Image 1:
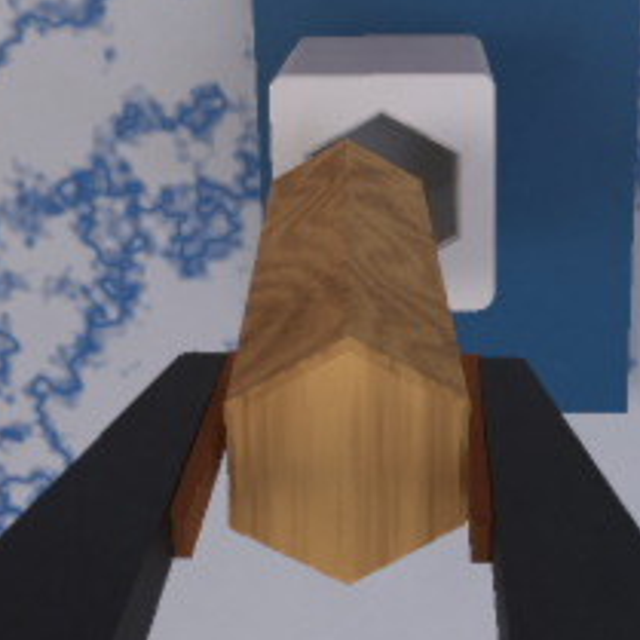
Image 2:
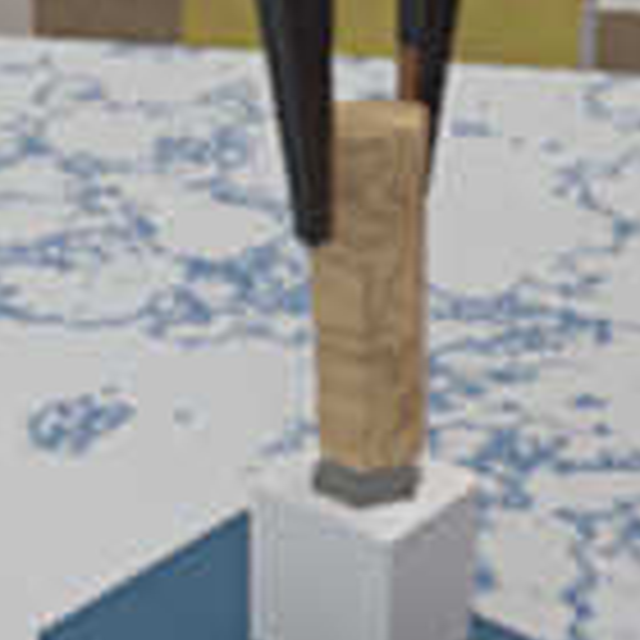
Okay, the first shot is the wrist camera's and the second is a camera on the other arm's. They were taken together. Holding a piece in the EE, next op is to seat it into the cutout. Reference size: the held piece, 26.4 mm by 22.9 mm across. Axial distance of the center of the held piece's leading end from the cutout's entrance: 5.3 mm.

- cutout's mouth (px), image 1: (383, 195)
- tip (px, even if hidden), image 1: (346, 219)
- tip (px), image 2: (373, 443)
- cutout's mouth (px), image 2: (366, 477)
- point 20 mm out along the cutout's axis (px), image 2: (369, 396)
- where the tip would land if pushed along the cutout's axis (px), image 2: (373, 464)
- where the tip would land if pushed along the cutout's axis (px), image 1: (348, 210)

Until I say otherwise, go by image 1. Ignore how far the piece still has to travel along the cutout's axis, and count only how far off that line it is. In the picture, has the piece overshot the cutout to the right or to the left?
It has overshot to the left.

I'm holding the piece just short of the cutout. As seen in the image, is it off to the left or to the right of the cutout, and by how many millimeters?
To the left, 5.1 mm

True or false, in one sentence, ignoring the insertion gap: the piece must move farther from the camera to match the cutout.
False, it must not move farther from the camera.

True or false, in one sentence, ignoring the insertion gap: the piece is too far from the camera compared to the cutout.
True, it is too far from the camera.

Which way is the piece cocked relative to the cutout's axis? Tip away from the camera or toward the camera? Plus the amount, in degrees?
toward, 1°

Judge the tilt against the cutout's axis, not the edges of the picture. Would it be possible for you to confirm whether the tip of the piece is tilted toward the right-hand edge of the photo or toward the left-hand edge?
It is tilted toward the left-hand edge.

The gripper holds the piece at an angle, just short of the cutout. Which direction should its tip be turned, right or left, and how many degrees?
Right, 4 degrees
